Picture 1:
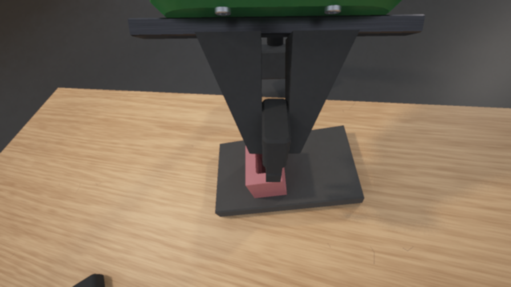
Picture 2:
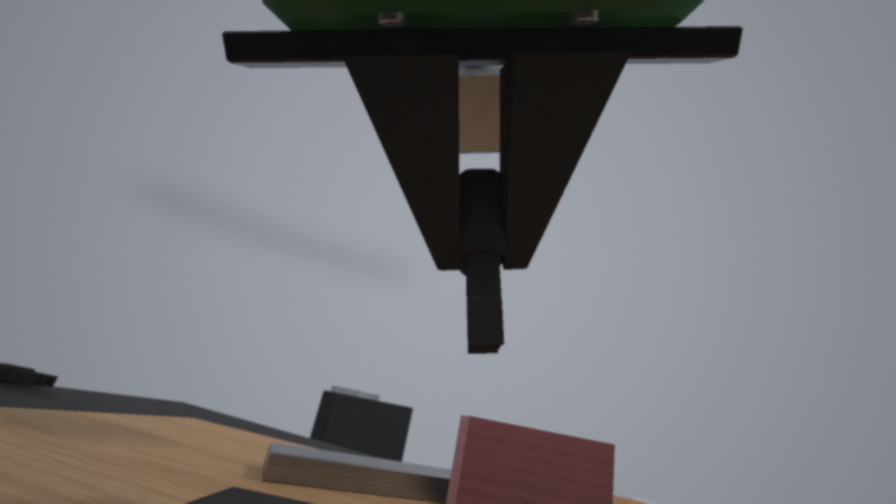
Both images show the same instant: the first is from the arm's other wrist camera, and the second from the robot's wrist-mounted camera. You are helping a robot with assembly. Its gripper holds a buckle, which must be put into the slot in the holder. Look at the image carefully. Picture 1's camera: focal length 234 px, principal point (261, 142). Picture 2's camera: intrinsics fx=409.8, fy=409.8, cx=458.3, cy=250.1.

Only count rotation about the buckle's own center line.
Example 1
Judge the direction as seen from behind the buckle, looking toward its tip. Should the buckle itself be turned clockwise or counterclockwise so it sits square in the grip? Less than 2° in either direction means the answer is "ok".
ok
